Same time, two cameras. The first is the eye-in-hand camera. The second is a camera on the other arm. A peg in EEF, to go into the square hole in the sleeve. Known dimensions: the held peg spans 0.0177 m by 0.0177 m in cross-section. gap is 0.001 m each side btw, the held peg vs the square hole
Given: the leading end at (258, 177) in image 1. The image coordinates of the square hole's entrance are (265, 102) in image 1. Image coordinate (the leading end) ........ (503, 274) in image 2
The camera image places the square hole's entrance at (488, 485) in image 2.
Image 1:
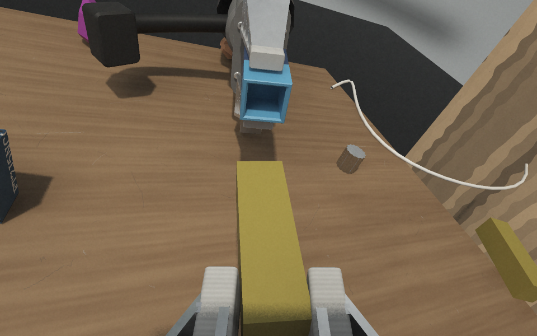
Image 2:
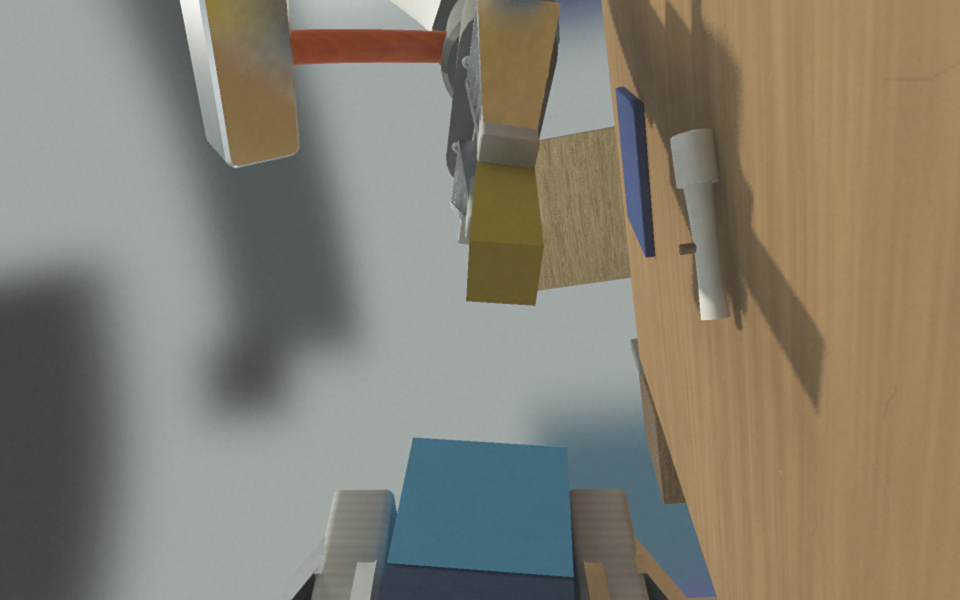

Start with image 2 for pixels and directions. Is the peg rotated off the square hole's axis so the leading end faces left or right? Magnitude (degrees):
right, 3 deg
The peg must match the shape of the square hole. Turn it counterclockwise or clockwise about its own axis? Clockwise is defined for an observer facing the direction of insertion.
clockwise
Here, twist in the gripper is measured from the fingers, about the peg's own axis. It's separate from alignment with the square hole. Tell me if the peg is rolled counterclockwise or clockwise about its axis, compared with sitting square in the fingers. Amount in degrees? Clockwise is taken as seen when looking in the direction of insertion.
clockwise, 5 deg
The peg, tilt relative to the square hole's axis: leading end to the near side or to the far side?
near side
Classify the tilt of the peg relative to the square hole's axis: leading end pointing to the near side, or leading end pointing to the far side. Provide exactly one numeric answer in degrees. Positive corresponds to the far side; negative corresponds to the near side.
-3
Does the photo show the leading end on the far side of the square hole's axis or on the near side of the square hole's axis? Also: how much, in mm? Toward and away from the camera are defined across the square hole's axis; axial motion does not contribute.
near side, 5 mm
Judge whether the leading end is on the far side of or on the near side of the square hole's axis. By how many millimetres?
near side, 5 mm
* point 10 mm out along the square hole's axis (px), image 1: (265, 113)
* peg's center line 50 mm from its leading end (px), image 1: (271, 295)
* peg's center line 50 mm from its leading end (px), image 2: (503, 187)
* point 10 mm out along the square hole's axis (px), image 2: (492, 439)
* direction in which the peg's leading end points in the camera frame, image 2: [-0.03, 0.58, -0.81]
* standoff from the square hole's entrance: 56 mm
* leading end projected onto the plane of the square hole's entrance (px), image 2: (488, 468)
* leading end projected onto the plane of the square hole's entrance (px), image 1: (255, 101)
